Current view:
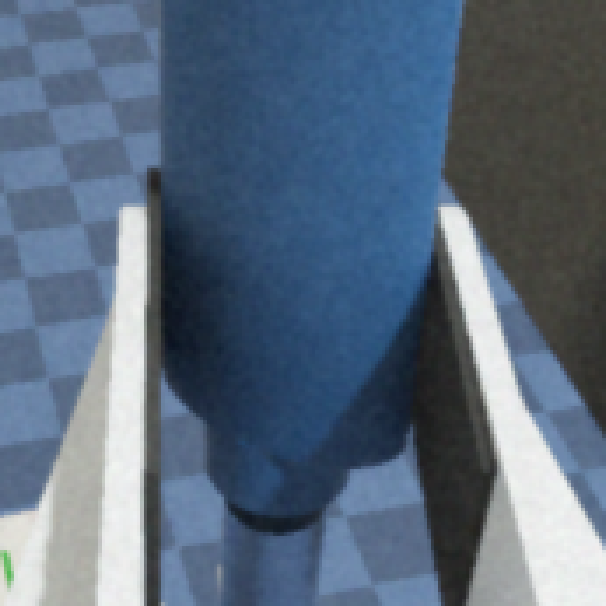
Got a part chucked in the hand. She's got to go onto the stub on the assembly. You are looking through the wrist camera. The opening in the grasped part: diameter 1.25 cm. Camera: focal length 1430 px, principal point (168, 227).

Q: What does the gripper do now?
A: Swing the part's tail end 4.2° nearer to the camera, pivoting on its bottom. Then push it straight on.
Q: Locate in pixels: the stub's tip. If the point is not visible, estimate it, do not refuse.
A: (275, 492)
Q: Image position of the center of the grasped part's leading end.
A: (277, 464)
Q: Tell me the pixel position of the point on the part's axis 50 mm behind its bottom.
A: (298, 75)
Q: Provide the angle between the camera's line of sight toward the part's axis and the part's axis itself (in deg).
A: 45.4°
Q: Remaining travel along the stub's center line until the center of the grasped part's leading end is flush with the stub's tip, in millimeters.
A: 5 mm
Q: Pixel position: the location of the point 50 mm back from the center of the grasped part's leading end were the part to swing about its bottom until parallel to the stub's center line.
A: (304, 96)
